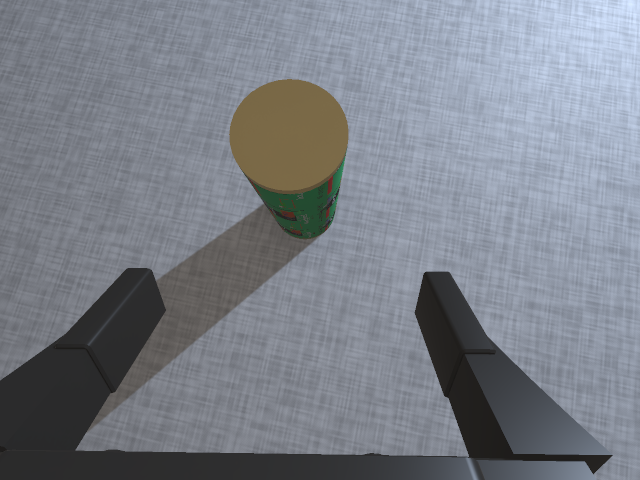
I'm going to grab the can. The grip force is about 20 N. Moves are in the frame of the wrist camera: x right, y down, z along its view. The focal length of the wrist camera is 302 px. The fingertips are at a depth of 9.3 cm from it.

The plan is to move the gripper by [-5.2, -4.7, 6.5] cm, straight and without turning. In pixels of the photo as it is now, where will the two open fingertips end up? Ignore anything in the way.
[128, 181] and [279, 182]

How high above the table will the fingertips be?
10.7 cm

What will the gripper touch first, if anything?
The can

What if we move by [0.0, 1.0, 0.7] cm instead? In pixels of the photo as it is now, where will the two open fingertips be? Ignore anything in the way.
[171, 316] and [411, 319]

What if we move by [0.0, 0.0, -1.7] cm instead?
[126, 301] and [439, 304]

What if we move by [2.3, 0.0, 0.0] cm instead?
[235, 290] and [494, 293]

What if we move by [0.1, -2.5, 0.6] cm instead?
[173, 212] and [414, 215]

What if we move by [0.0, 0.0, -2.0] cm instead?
[117, 303] and [444, 307]

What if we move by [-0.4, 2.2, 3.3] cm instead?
[191, 328] and [382, 331]

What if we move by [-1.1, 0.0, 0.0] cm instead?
[126, 290] and [384, 293]
